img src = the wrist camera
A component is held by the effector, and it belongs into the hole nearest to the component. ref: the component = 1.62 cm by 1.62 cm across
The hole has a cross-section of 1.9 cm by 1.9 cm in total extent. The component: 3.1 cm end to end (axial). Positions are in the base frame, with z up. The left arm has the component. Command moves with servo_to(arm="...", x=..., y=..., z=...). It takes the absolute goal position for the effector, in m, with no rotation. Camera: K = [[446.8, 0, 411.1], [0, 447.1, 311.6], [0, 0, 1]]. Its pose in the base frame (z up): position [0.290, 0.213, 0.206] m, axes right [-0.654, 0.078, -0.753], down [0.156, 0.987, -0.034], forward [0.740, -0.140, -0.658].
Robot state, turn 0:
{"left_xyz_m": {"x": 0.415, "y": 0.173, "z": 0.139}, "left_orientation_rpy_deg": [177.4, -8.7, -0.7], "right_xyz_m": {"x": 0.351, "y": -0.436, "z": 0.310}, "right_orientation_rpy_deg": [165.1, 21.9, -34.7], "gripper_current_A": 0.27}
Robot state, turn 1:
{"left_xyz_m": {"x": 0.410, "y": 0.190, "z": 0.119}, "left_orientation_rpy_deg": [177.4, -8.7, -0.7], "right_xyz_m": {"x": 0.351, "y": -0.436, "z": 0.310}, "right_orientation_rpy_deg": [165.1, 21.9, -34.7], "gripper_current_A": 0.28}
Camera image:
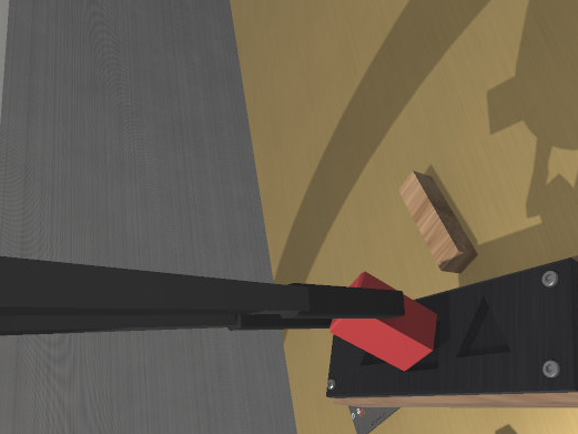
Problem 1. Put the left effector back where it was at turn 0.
servo_to(arm="left", x=0.415, y=0.173, z=0.139)
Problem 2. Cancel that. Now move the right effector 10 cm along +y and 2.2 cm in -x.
servo_to(arm="right", x=0.329, y=-0.336, z=0.310)
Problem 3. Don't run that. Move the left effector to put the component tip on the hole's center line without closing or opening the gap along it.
servo_to(arm="left", x=0.415, y=0.189, z=0.119)
